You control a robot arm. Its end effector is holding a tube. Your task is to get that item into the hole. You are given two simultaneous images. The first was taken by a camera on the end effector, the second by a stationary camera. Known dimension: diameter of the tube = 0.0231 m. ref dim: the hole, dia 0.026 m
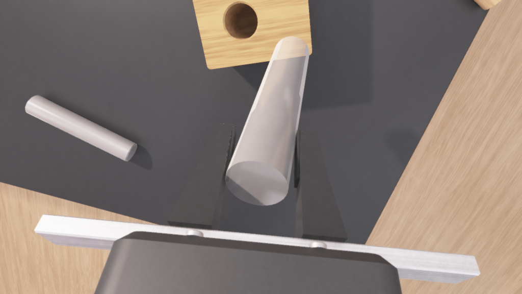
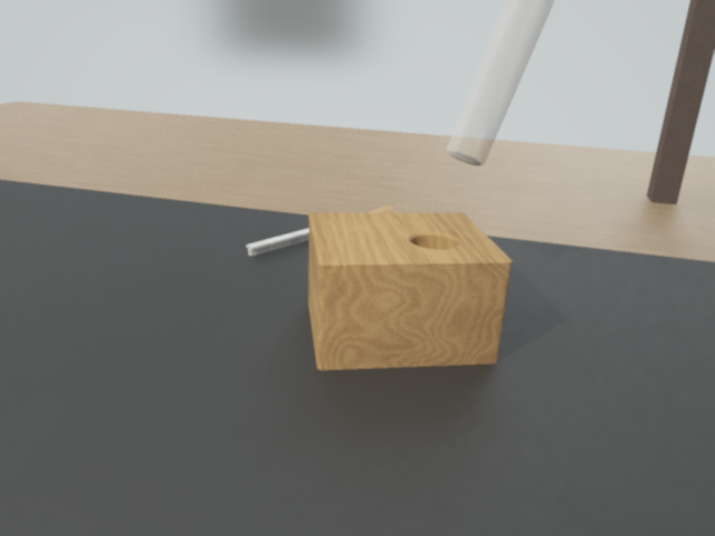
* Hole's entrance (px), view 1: (240, 21)
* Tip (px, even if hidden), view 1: (291, 53)
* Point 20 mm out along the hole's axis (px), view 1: (235, 22)
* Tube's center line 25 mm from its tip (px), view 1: (287, 69)
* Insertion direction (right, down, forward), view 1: [0.11, -0.41, 0.90]
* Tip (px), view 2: (464, 158)
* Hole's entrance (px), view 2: (434, 240)
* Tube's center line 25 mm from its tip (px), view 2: (481, 117)
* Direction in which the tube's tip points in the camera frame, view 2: [-0.31, 0.85, 0.43]
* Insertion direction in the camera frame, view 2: [-0.04, 0.93, 0.37]
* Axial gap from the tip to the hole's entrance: 3.72 cm
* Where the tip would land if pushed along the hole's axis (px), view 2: (458, 219)
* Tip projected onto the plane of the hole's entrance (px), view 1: (292, 47)
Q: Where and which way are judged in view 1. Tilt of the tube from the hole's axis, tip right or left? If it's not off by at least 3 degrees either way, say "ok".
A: Right
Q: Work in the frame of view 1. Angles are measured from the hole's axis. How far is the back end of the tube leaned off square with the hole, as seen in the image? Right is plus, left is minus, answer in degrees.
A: -5°
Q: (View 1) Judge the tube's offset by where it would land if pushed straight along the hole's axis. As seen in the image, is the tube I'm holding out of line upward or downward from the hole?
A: downward
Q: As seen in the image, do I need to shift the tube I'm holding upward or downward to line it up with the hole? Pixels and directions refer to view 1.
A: upward
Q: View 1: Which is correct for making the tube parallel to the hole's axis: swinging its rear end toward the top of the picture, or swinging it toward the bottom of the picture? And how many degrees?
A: Up, 16 degrees
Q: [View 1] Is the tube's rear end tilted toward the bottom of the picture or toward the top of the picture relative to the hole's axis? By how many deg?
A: Down, 16 degrees
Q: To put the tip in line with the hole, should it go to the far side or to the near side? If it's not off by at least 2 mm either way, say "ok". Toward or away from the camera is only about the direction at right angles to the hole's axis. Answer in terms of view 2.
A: Near side
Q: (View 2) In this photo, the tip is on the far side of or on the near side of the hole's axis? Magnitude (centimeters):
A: Far side, 4.25 cm
